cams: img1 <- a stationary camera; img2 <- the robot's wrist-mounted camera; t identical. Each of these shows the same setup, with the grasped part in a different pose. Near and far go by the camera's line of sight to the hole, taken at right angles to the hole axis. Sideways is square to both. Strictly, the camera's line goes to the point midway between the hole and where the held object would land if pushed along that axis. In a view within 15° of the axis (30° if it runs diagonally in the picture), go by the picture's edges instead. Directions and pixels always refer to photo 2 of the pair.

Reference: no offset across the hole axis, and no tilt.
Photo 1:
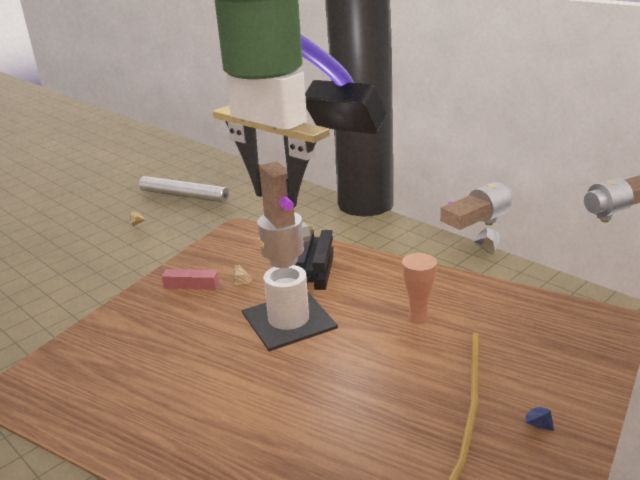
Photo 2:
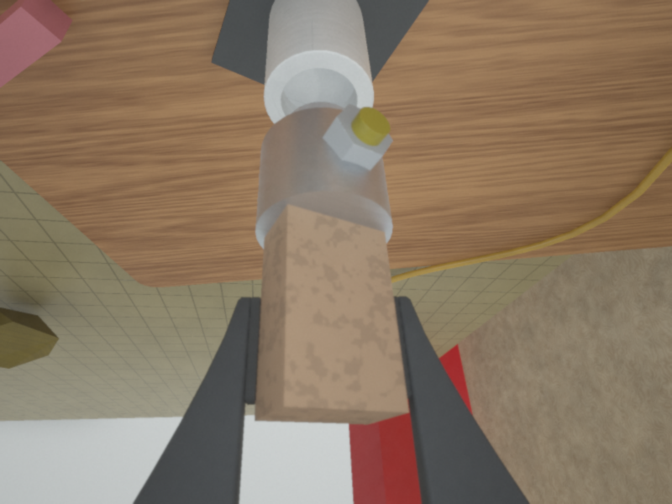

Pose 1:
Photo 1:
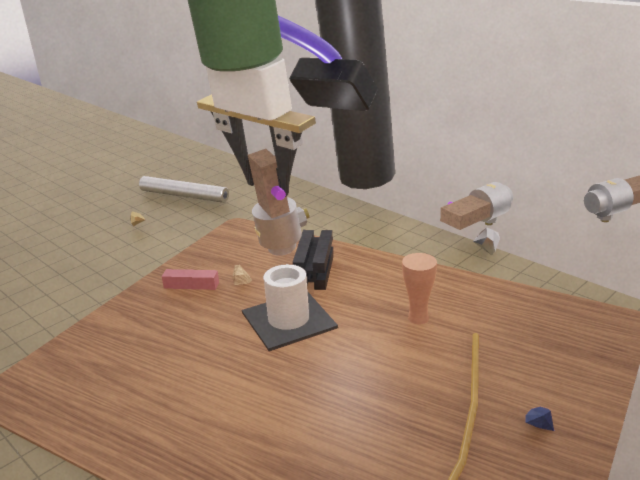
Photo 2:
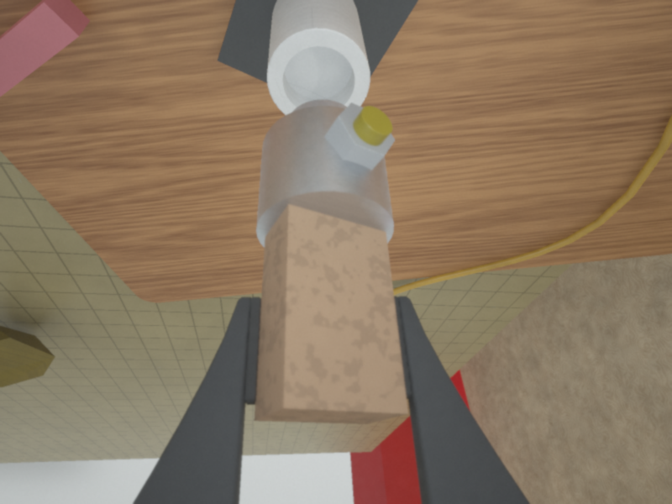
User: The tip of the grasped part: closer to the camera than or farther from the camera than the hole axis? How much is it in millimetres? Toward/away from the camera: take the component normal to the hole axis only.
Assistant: 0.0 mm

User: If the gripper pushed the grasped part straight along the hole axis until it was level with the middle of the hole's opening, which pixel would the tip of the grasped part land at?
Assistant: [319, 83]

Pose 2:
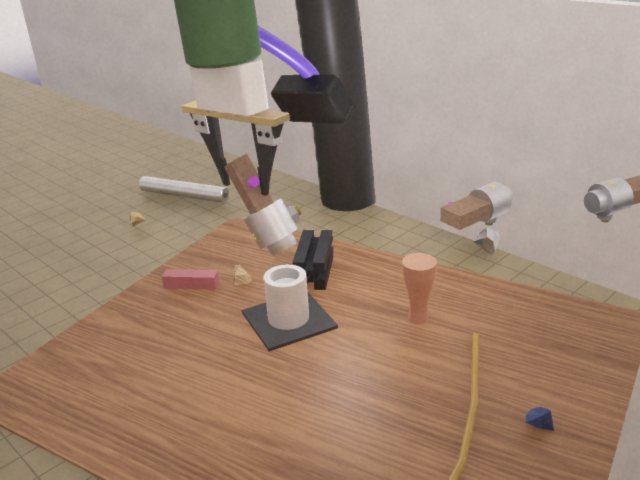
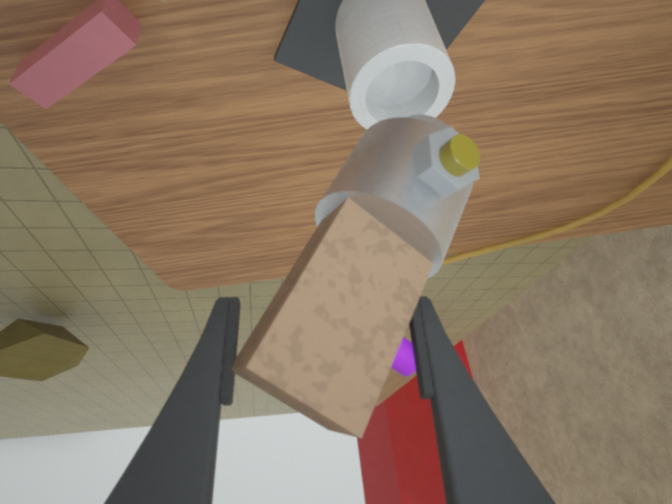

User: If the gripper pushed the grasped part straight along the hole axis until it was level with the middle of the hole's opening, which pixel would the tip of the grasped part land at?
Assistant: [407, 93]
